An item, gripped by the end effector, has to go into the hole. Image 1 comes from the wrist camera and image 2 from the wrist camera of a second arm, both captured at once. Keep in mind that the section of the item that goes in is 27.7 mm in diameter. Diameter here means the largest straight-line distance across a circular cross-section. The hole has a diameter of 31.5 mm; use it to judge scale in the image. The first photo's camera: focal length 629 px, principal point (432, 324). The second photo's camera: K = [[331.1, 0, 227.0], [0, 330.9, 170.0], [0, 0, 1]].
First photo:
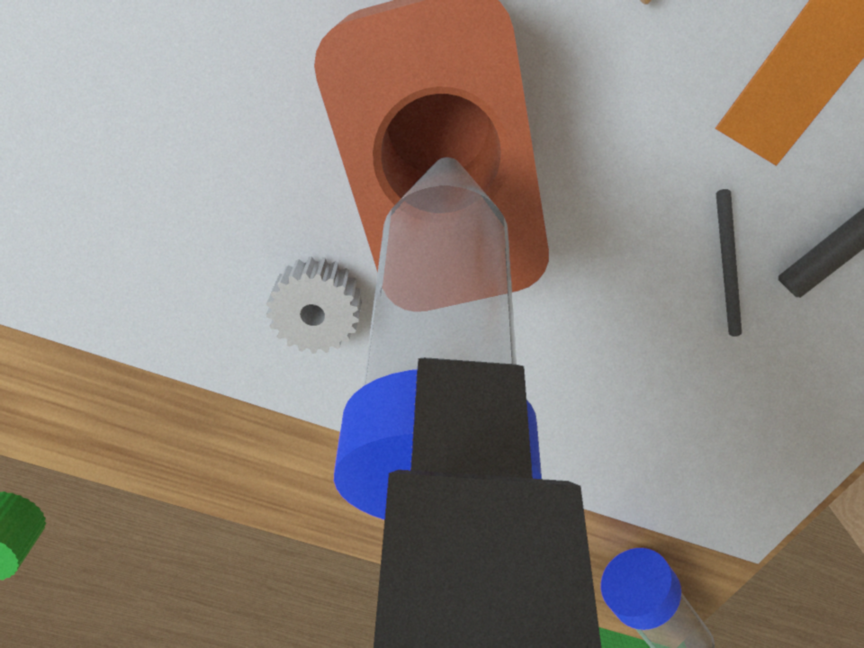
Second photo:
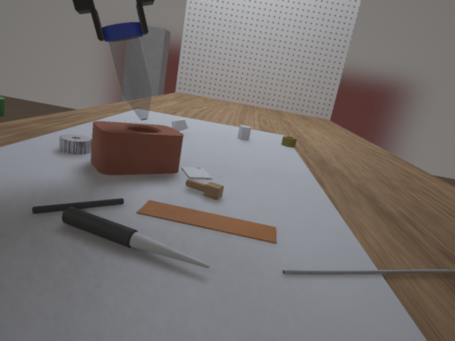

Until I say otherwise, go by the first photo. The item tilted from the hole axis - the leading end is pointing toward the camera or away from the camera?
toward
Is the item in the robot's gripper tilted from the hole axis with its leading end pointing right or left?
right
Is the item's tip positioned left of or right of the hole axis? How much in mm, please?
right, 1.3 mm
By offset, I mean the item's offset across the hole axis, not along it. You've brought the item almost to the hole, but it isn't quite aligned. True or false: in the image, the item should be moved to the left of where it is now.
True
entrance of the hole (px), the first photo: (441, 158)
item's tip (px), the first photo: (447, 169)
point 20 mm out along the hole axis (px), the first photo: (443, 182)
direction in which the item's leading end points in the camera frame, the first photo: [0.04, -0.76, 0.65]
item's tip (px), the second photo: (144, 119)
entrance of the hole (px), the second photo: (143, 128)
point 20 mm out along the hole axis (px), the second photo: (145, 108)
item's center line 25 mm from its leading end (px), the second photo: (137, 93)
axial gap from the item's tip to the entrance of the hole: 9.4 mm
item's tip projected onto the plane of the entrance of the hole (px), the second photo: (143, 128)
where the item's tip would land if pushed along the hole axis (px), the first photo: (446, 158)
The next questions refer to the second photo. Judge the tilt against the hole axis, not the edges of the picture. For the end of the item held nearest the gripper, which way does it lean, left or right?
left
